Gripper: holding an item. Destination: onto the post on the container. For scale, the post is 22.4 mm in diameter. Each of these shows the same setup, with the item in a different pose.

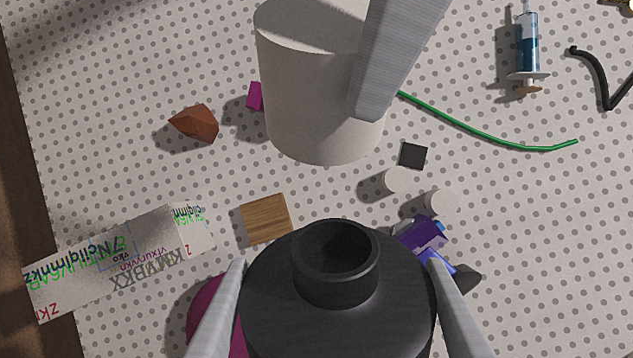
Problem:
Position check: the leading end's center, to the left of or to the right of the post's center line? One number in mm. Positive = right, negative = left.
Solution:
-1.4
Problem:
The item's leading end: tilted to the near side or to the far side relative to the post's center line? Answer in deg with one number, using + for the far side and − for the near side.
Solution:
19
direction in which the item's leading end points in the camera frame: [-0.02, 0.68, 0.73]

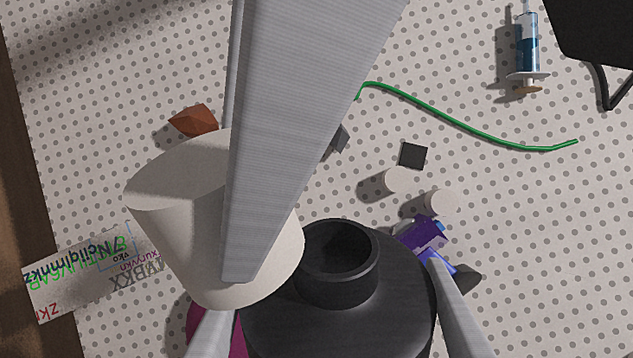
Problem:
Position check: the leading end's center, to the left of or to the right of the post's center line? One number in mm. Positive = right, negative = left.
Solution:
-20.8
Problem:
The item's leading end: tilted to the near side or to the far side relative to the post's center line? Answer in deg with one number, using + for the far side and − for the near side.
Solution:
1
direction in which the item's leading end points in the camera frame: [0.26, 0.83, 0.49]

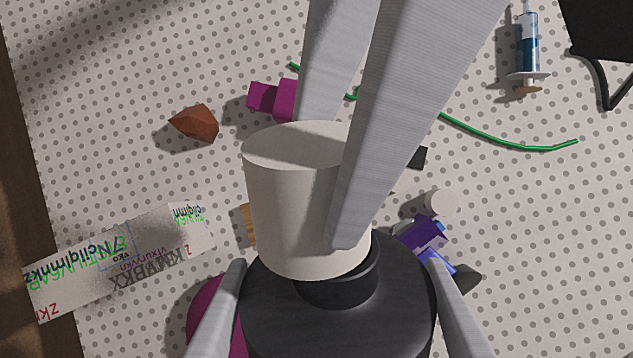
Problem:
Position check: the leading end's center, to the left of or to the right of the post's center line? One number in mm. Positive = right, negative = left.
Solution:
-5.0
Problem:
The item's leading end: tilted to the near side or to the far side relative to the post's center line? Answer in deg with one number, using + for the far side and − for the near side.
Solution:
-3
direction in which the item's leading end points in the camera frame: [0.05, 0.90, 0.42]

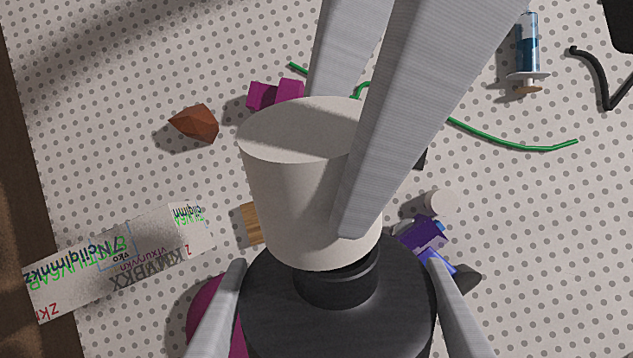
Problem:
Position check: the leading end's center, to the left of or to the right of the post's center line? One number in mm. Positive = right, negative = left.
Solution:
-2.8
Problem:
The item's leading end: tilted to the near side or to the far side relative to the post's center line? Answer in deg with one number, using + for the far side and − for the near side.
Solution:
5
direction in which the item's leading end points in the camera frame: [0.11, 0.84, 0.53]

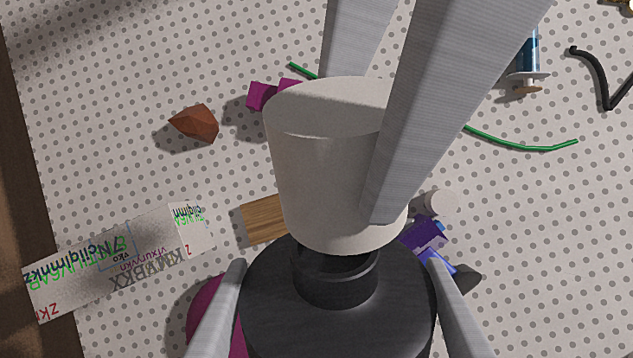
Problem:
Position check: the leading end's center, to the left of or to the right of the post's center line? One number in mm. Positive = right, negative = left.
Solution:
2.6
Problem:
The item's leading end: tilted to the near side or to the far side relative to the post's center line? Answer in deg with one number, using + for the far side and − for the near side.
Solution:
5
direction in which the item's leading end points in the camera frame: [0.10, 0.84, 0.54]

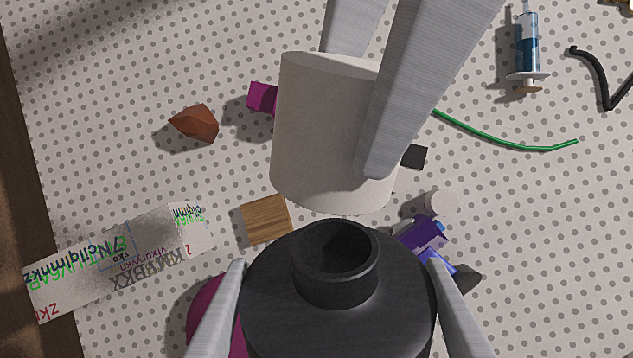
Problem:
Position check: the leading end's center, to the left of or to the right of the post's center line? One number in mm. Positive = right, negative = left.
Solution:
-0.6
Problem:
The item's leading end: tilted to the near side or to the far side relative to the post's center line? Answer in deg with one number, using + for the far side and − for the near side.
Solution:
-3
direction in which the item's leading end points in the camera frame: [-0.15, 0.90, 0.42]
